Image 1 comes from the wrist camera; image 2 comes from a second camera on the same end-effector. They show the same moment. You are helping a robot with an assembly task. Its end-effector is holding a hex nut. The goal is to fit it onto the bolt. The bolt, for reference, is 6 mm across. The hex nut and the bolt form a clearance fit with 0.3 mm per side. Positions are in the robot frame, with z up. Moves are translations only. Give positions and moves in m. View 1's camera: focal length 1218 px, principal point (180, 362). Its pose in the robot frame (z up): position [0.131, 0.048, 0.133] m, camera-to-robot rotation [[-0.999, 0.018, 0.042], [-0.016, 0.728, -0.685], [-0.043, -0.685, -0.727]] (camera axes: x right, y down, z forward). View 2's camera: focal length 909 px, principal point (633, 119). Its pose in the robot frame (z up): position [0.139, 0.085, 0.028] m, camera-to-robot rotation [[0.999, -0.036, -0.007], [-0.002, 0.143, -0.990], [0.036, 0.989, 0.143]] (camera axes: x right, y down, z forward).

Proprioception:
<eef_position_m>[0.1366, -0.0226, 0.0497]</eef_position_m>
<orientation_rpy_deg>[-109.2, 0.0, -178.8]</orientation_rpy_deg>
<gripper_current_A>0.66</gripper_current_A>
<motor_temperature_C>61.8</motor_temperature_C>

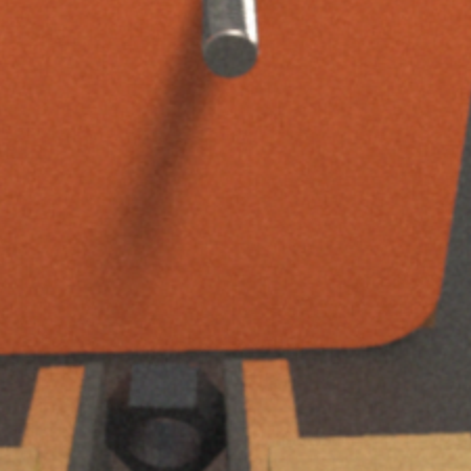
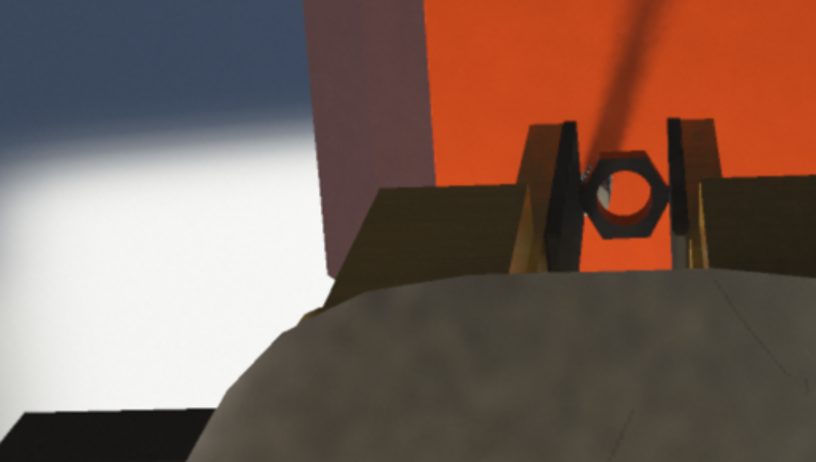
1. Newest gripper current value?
0.66 A
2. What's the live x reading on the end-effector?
0.1366 m
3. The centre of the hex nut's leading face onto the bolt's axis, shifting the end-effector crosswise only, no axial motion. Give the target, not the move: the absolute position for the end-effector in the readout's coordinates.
[0.1305, -0.0226, 0.0599]
